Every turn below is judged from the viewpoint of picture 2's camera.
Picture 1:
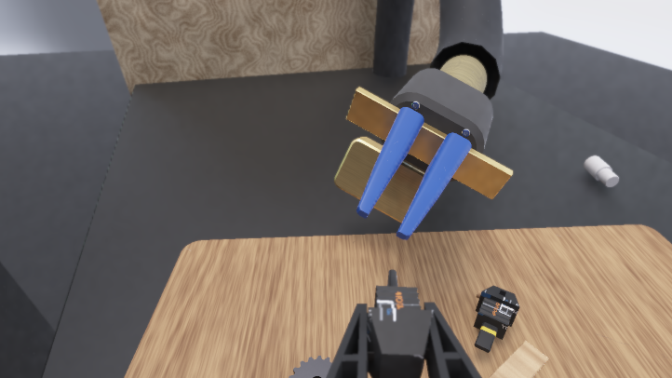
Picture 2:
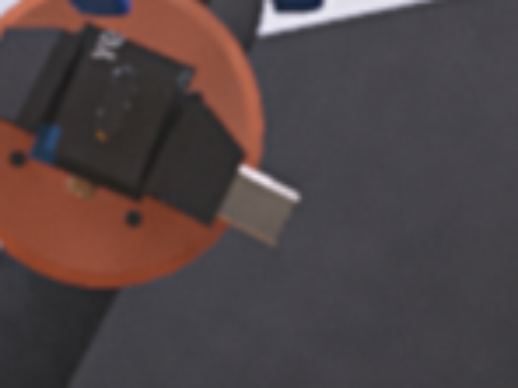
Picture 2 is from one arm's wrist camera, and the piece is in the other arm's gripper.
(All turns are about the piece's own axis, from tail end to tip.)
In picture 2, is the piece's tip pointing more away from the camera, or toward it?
toward
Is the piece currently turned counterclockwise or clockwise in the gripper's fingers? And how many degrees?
4.7 degrees counterclockwise
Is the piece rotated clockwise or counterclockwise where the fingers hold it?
counterclockwise
